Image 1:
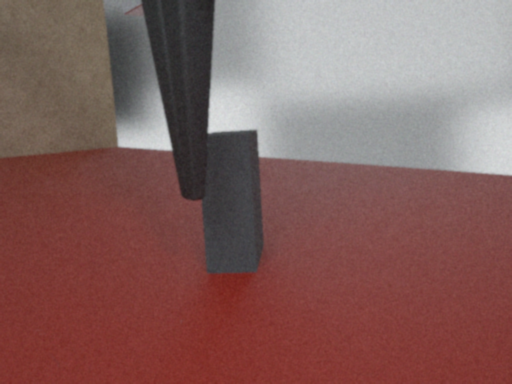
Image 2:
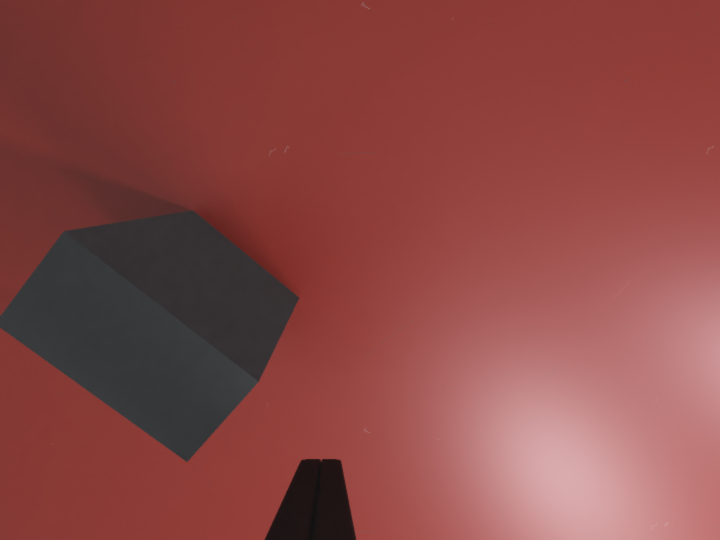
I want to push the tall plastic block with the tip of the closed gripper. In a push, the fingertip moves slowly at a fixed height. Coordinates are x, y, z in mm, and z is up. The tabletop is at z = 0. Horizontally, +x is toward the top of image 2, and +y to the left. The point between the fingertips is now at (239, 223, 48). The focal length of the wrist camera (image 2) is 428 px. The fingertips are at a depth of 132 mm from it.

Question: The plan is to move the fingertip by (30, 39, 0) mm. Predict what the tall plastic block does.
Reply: It slides, and turns clockwise by about 25° (seen from above).

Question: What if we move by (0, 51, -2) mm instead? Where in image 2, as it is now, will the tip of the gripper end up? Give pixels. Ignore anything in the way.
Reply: (159, 462)

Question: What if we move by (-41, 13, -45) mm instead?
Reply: (301, 481)

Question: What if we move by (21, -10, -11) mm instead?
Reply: (353, 385)

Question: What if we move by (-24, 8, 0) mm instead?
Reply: (298, 533)

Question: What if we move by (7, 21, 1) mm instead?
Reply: (251, 448)
